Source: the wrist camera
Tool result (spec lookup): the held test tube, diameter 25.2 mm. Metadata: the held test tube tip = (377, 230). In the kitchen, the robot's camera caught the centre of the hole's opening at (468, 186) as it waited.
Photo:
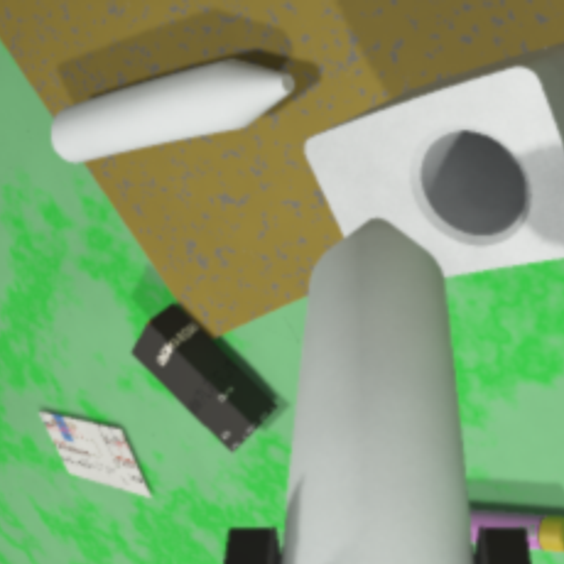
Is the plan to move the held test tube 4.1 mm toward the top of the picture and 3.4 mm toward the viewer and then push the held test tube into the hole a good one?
No. That move goes the wrong way. Tilt the held test tube's back end 24° toward the top of the picture and 19° away from the viewer, pivoting on its leading end. Shift the held test tube 4.1 mm toward the bottom of the picture and 3.4 mm toward the viewer. Then guide it straight in.
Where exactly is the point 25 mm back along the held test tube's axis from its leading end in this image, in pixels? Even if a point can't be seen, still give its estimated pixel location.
(377, 297)
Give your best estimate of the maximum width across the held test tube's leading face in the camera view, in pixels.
31 px
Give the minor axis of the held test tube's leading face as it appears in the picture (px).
25 px
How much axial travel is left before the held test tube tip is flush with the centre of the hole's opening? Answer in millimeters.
33.4 mm
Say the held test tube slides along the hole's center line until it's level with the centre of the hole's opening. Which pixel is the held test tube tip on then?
(448, 180)
